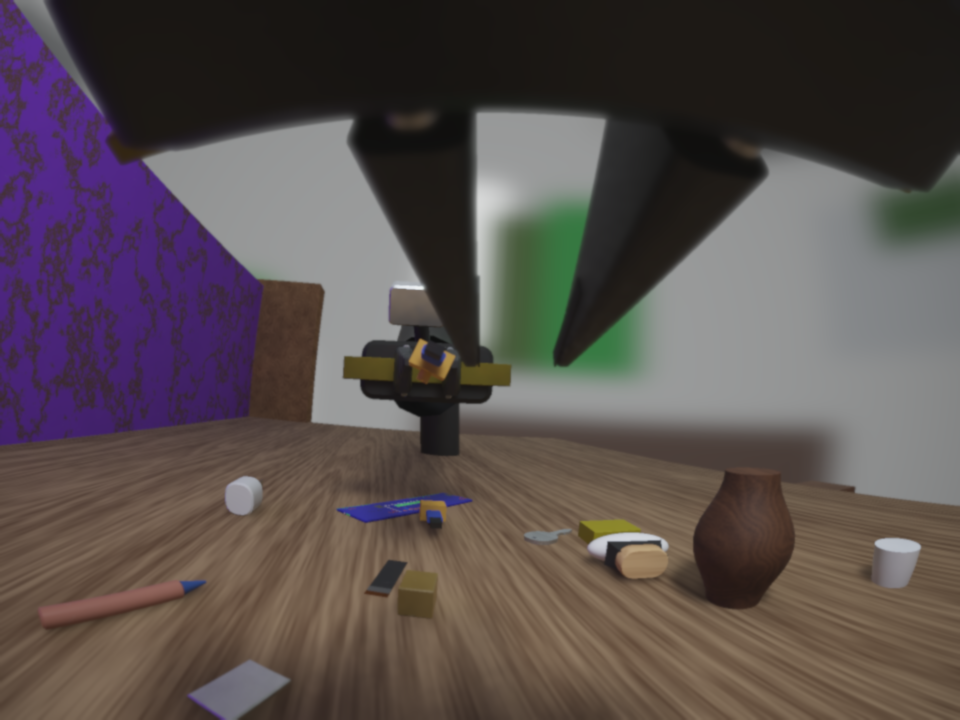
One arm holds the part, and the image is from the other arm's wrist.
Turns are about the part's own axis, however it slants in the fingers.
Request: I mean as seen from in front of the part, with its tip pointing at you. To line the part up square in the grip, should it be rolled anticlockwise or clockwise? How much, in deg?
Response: 23 deg anticlockwise
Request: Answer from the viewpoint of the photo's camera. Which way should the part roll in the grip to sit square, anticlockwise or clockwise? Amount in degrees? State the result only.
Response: 23 deg anticlockwise
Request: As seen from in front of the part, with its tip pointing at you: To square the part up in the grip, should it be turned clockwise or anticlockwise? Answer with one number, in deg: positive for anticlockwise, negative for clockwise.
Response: 23
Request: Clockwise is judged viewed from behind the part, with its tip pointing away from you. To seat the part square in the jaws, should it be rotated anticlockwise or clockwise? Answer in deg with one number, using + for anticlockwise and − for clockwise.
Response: -23
